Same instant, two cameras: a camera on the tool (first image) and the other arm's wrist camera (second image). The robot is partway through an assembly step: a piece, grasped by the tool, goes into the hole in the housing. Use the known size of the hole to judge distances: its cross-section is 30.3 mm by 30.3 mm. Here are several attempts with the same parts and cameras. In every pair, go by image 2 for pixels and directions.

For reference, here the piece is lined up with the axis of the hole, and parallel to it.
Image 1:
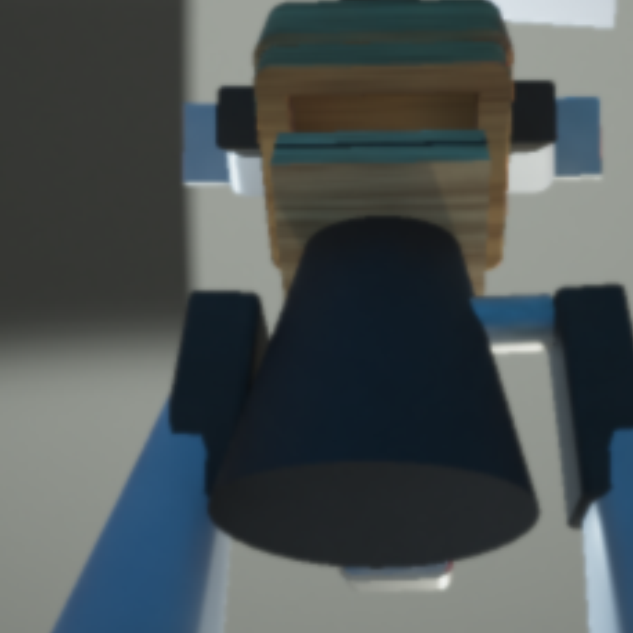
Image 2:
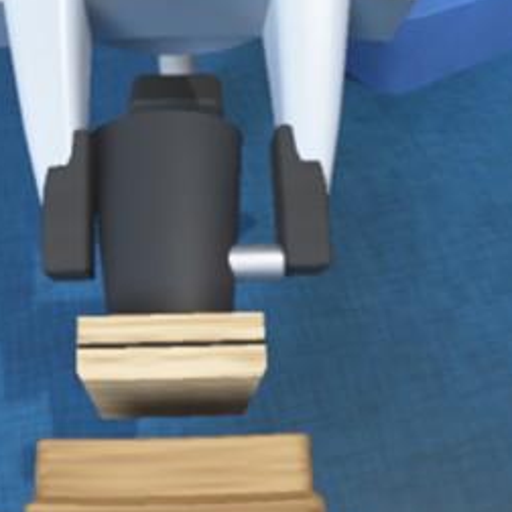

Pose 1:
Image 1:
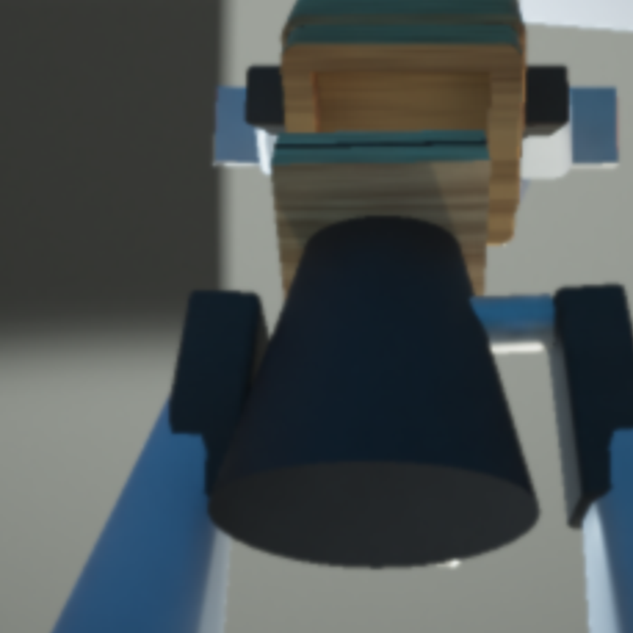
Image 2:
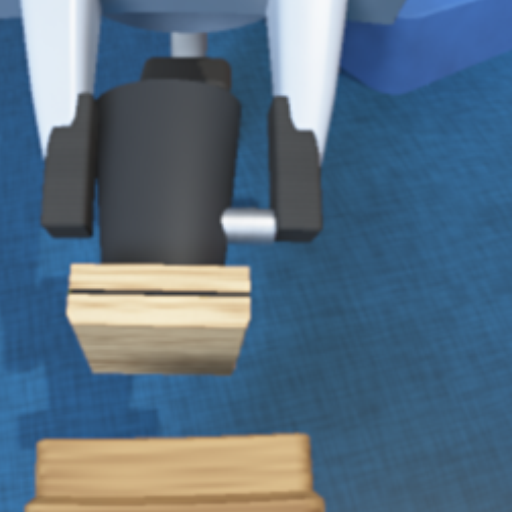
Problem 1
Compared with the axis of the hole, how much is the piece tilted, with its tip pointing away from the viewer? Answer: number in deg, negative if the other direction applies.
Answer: 0

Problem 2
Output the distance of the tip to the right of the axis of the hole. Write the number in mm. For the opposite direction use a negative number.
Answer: -2

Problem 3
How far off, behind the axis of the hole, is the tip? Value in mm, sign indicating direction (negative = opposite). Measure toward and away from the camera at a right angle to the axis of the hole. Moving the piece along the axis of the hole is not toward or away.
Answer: 0

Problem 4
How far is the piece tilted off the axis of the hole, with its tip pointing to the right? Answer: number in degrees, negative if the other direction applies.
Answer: -3
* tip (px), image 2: (160, 352)
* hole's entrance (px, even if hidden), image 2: (173, 458)
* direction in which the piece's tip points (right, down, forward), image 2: [-0.04, 0.92, -0.39]

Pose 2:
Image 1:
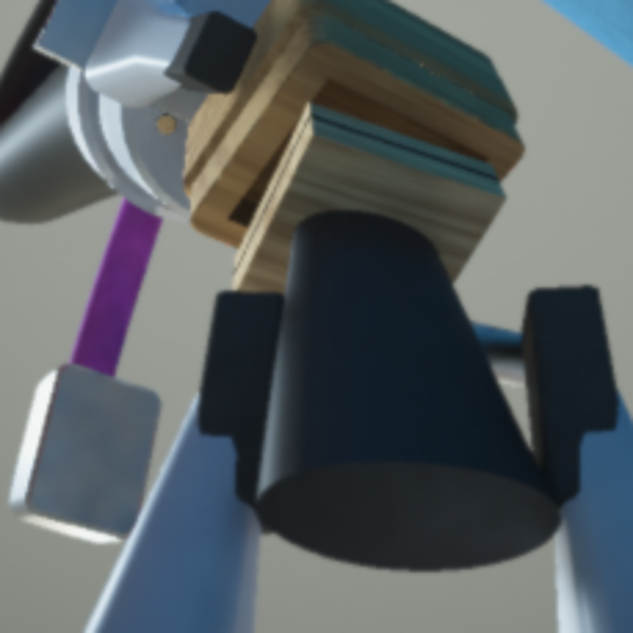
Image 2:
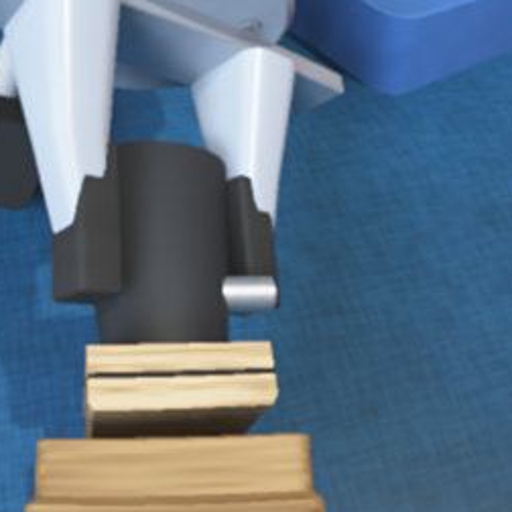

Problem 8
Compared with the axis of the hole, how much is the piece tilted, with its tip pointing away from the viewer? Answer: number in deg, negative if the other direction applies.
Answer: -3

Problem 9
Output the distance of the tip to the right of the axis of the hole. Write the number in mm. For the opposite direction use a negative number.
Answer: 0

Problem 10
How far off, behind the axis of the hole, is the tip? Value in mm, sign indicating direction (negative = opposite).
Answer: 0

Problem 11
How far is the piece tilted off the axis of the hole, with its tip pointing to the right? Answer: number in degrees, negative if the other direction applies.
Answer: +3
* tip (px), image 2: (172, 431)
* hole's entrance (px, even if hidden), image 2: (173, 458)
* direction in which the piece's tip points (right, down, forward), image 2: [0.07, 0.89, -0.44]

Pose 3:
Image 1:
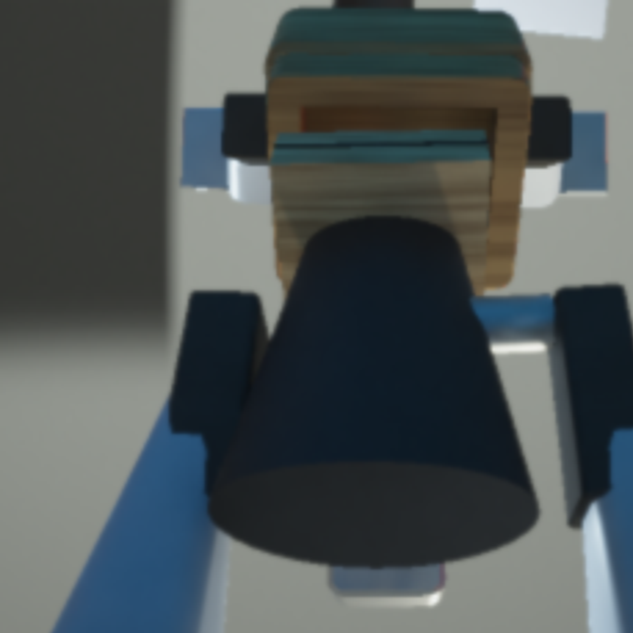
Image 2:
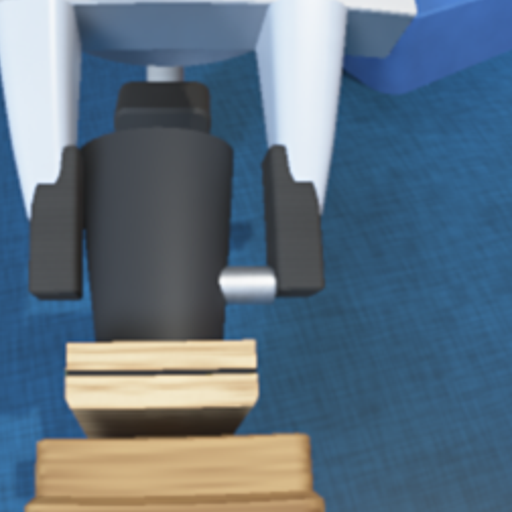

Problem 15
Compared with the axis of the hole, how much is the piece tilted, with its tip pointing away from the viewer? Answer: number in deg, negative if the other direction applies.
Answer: 0

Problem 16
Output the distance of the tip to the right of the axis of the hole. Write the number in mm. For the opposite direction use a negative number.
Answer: -2

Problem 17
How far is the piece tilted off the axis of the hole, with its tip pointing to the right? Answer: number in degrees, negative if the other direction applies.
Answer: 0
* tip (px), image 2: (161, 425)
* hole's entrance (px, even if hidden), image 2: (173, 458)
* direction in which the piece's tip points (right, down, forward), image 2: [0.01, 0.92, -0.39]
